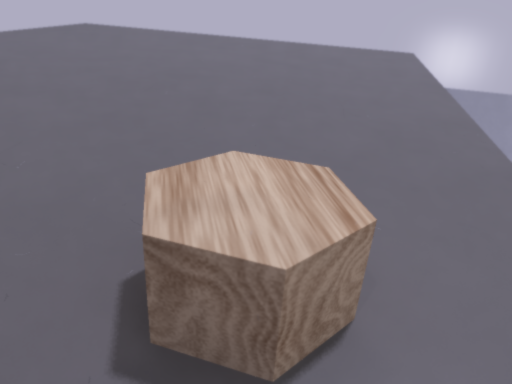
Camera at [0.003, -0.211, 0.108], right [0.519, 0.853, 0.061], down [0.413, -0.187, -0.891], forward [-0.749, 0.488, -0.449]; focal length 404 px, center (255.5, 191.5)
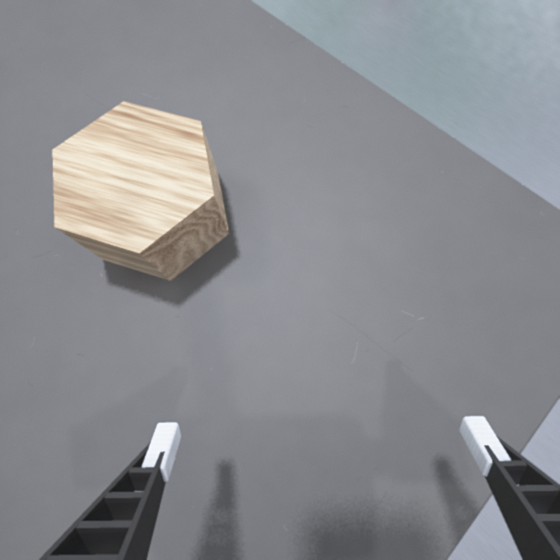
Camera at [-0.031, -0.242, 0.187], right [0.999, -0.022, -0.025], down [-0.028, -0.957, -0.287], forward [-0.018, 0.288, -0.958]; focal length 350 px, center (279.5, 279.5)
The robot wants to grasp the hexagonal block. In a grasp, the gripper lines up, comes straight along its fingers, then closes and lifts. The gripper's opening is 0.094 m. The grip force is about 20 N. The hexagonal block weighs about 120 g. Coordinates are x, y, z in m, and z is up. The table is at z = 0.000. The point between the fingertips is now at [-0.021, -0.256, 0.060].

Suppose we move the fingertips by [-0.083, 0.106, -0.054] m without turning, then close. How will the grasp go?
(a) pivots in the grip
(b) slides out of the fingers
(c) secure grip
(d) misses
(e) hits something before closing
c

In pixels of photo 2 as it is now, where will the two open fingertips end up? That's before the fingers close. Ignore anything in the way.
[75, 222] and [238, 217]

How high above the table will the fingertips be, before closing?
0.006 m

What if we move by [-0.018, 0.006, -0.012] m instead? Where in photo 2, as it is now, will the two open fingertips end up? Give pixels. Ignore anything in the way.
[143, 408] and [393, 403]
